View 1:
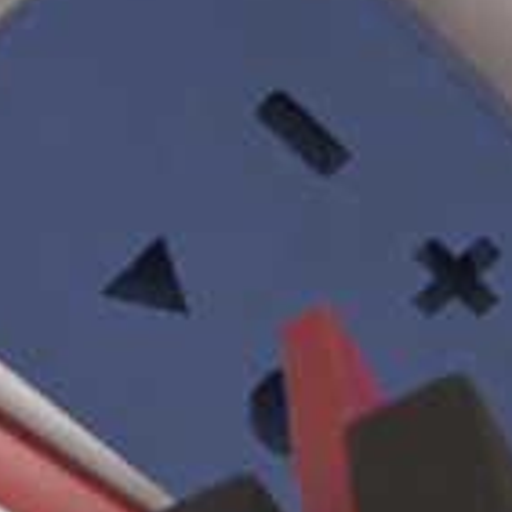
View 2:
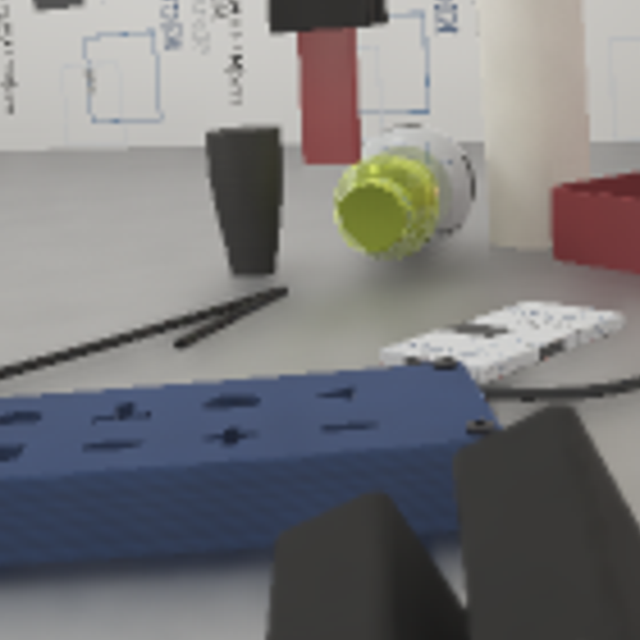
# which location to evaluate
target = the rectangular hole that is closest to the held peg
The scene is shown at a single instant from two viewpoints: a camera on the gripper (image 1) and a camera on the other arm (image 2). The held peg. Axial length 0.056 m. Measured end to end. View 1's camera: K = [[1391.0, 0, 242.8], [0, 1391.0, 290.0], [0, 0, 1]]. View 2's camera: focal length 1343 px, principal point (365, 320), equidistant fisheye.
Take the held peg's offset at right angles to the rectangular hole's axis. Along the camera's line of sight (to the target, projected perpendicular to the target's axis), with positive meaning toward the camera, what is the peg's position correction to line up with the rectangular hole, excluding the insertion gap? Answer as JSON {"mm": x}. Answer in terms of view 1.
{"mm": -1.0}
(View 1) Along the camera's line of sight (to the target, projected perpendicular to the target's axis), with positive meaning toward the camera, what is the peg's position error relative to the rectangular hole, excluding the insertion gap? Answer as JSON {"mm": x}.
{"mm": 1.0}
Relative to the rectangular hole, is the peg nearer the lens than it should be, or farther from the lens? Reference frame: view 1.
Nearer
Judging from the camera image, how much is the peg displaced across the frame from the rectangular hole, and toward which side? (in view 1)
1.1 mm toward the right
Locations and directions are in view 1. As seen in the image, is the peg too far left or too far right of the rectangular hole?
Too far right
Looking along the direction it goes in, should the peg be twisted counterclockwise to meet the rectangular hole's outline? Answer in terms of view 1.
Yes.
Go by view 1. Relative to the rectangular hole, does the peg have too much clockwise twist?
Yes.
